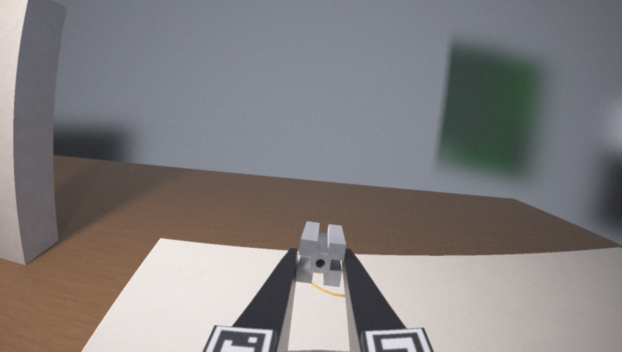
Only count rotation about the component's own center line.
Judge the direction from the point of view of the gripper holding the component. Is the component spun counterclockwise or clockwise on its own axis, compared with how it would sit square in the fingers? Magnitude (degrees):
clockwise, 7°
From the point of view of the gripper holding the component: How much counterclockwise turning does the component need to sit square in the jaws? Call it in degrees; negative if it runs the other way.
7
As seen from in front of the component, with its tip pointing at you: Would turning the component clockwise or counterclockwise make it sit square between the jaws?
clockwise
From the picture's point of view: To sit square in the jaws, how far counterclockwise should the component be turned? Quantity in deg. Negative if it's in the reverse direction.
7
